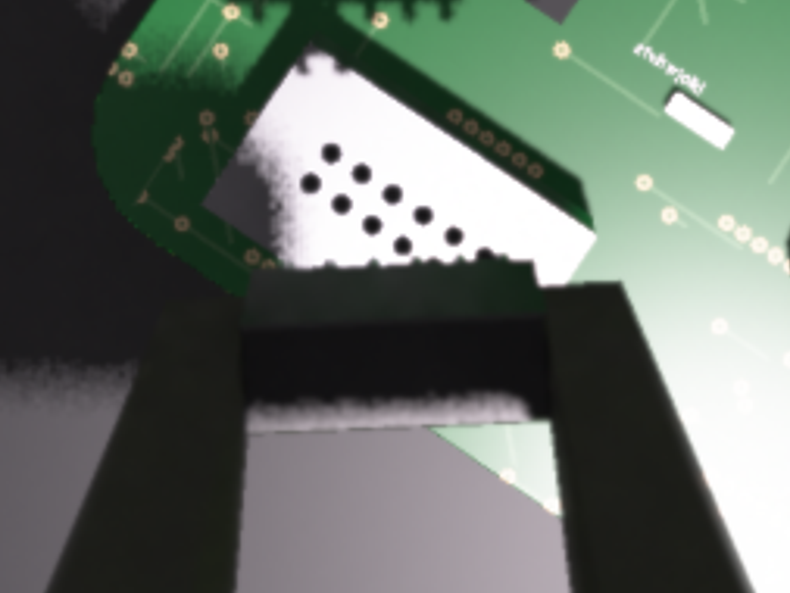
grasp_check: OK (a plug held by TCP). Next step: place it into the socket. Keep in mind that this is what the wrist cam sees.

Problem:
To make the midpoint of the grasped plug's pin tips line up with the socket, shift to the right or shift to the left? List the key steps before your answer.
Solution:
Leading end at (395,285), socket at (397,220)
Gap along the axis ≈ 30.5 mm
Pushed straight in, it lands at (411,200)
Its miss has a component of 13.8 px to the right
Scale that way ≈ 10.54 px/mm
Offset = 13.8 / 10.54 = 1.3 mm
Answer: Left
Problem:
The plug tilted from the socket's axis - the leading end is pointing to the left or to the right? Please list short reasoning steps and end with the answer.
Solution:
Leading end at (395,285)
20 mm back along its center line: (395,365)
If it were straight, that would be at (382,357)
The difference has a component of 13.3 px to the right
At about 13.8 px/mm, that's 13.3 / 13.8 = 1.0 mm
Its tail end leans asin(1.0 / 20) = 3° that way, so its leading end points to the left
Answer: Left
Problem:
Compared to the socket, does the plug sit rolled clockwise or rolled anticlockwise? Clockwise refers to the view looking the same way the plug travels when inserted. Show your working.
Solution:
Across its leading end, its midline runs from (288,289) to (503,280)
Matched to the socket, that would run from (306,225) to (485,344)
So it's rolled about 36° anticlockwise
Answer: Anticlockwise
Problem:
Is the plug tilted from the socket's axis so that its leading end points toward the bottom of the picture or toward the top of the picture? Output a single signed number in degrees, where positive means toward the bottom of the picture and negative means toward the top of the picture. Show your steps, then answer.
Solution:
Leading end at (395,285)
20 mm back along its center line: (395,365)
If it were straight, that would be at (382,357)
The difference has a component of 7.8 px toward the bottom of the picture
At about 13.8 px/mm, that's 7.8 / 13.8 = 0.6 mm
Its tail end leans asin(0.6 / 20) = 2° that way, so its leading end points toward the top of the picture
Answer: -2
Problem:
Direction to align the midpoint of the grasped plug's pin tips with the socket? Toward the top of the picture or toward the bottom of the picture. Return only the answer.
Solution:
Down
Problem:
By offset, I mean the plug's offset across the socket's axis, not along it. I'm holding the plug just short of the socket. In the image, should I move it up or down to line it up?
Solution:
down
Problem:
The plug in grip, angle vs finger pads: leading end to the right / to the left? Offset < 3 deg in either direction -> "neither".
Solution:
neither
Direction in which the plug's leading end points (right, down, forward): [0.00, -0.03, 1.00]
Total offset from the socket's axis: 2.3 mm
